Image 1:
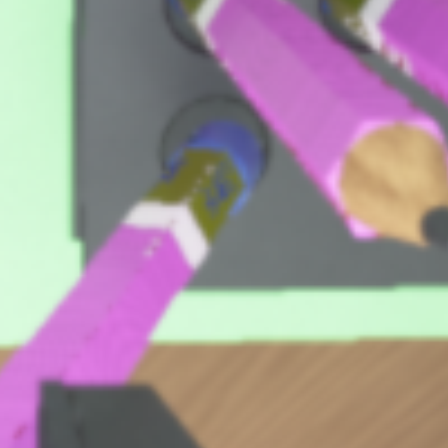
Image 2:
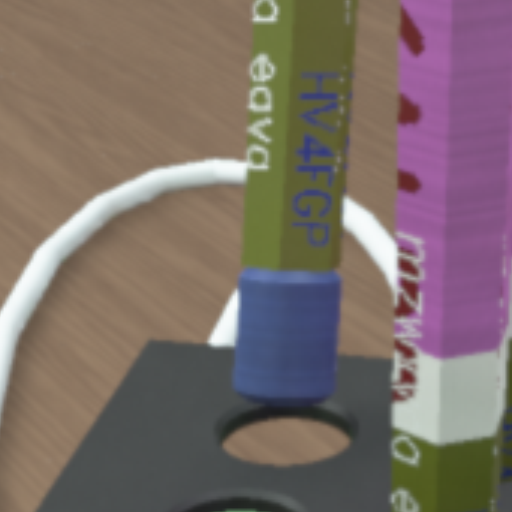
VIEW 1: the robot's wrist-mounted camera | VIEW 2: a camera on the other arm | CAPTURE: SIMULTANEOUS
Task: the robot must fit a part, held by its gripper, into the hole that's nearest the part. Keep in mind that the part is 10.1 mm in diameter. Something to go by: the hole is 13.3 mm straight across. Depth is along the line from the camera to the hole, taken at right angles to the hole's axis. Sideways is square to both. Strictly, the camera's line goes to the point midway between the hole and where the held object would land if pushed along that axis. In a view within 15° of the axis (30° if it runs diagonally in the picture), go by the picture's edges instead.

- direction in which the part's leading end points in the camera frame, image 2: [-0.02, 0.95, 0.31]
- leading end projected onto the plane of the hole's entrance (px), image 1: x=219, y=151

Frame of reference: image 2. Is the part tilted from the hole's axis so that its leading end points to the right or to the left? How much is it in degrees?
4° left

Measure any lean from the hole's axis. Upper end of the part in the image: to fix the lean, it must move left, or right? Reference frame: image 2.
left
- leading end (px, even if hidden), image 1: x=223, y=158
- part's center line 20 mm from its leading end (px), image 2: x=295, y=192
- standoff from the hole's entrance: 3.6 mm
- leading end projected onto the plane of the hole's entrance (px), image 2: x=283, y=431
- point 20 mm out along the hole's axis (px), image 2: x=282, y=241
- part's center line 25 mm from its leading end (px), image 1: x=185, y=210
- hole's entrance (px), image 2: x=285, y=429

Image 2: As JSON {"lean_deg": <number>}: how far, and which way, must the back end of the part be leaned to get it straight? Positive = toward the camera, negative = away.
{"lean_deg": 18}

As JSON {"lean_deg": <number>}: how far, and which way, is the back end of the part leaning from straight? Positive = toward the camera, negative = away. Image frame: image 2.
{"lean_deg": -18}
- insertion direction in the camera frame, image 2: [0.08, 0.81, 0.58]
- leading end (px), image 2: x=283, y=399
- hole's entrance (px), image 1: x=215, y=150
